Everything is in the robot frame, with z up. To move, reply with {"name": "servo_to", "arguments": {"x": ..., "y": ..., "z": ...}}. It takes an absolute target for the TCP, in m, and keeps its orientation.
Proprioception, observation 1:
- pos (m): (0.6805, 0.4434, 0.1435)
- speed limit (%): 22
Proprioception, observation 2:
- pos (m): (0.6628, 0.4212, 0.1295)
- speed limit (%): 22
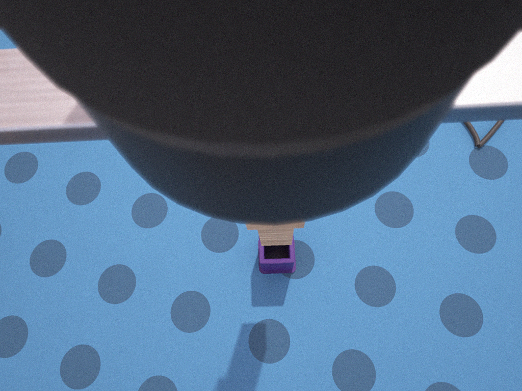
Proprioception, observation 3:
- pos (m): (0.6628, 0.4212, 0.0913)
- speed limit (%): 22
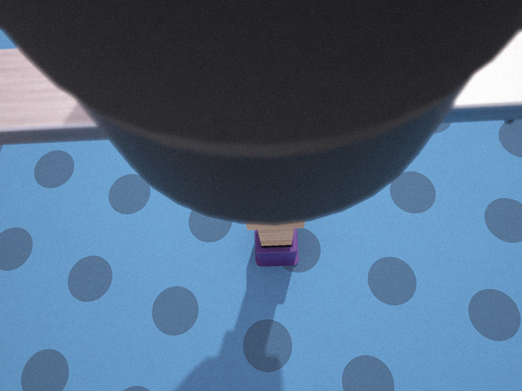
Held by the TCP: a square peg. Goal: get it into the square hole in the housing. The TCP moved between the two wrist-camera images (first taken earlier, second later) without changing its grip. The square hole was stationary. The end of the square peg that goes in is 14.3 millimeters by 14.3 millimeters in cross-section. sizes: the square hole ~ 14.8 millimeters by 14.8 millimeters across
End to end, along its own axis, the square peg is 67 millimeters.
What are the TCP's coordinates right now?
(0.6628, 0.4212, 0.0913)
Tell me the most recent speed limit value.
22%
